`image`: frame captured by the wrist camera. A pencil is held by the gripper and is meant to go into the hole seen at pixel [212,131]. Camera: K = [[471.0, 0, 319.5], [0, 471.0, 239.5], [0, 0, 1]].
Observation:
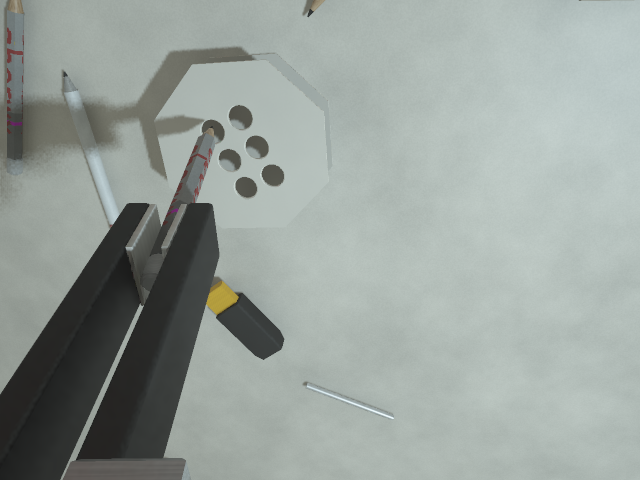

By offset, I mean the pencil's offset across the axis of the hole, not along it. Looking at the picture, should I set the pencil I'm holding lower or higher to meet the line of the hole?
lower
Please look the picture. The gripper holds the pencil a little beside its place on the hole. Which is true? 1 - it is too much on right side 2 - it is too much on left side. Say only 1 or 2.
1
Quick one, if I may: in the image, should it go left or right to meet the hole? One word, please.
left
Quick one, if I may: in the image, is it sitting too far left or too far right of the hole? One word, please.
right
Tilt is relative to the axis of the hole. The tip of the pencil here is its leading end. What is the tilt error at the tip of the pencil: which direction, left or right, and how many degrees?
Left, 7°
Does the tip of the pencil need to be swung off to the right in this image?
Yes.
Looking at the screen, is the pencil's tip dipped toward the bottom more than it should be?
No
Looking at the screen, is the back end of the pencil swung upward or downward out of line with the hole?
downward
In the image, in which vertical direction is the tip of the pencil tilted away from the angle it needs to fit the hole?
Up
